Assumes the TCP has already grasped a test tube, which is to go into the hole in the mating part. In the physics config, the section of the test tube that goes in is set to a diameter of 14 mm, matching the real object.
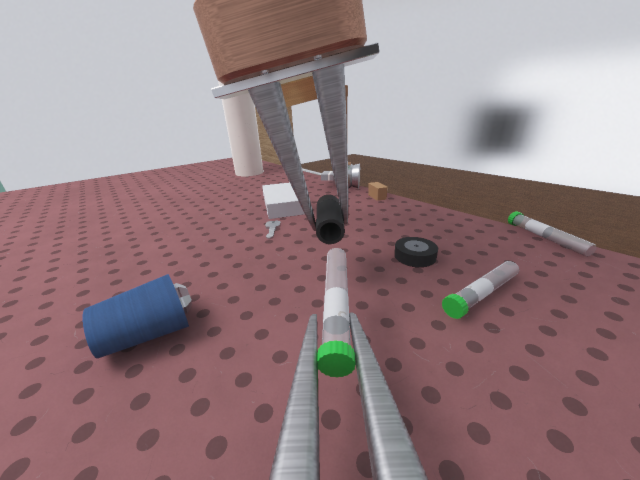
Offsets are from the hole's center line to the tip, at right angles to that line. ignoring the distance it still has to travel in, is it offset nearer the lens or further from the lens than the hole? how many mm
further from the lens, 7.3 mm
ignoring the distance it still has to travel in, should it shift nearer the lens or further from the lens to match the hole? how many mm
nearer the lens, 7.3 mm
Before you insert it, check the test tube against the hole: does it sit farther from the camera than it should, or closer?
Farther
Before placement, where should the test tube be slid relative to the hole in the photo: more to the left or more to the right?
It should be slid more to the left.
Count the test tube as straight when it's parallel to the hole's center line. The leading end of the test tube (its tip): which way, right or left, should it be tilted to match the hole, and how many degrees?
Left, 3°
